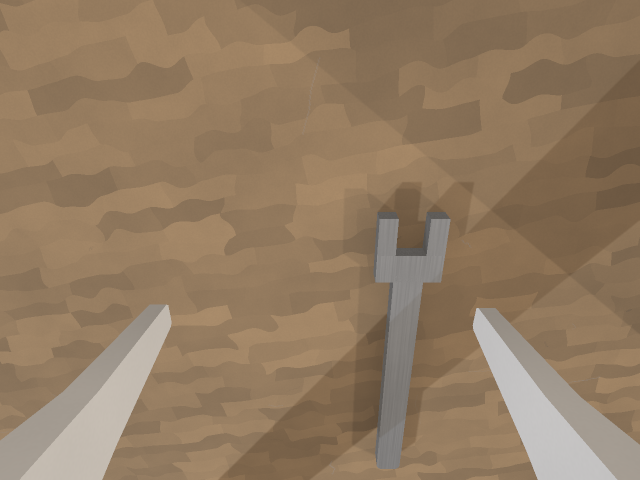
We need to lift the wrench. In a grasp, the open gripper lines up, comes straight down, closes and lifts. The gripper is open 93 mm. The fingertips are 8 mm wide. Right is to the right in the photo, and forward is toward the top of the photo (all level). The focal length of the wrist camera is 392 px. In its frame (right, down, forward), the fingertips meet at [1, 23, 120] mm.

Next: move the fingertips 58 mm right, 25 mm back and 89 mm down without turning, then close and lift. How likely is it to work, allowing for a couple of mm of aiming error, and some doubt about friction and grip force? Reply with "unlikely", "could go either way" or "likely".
unlikely

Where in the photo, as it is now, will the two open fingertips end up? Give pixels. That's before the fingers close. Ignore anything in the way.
[343, 251] and [517, 253]
